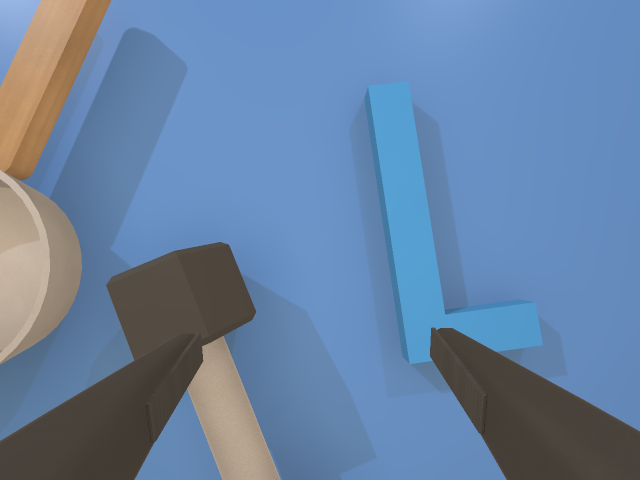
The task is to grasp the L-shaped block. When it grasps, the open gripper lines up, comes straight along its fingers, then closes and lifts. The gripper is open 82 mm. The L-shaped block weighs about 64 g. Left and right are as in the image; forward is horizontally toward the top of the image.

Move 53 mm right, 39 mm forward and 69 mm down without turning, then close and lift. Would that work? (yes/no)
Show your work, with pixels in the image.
Open fingertips: [337, 248] and [481, 245]
Their height above the table: 7 mm
Way in: clear.
The fingers overlap it by 10 mm from their tips.
Width at the pads: 24 mm
Once gripped, the pads press on it about 5° from head-on.
Weight: about 64 g
Center of mass: [425, 245]
The pads can hold that.
Answer: yes

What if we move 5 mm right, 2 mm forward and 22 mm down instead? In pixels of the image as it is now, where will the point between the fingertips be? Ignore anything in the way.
[327, 328]

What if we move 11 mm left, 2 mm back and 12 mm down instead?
[288, 343]

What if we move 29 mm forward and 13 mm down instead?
[316, 262]

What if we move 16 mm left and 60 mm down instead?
[286, 318]

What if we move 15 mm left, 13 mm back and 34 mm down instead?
[283, 355]

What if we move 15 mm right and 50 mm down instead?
[346, 321]

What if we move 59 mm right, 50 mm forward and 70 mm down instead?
[418, 227]

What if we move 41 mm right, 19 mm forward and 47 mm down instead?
[398, 283]
